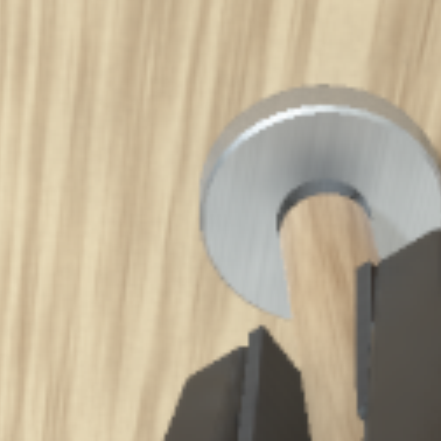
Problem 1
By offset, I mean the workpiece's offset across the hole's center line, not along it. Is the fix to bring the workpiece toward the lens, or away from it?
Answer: Away from the lens, 1.2 mm.
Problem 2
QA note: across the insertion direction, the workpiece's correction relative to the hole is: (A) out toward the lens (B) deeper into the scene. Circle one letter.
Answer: B
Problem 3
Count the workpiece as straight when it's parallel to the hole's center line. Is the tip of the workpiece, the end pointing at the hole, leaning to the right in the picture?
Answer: No
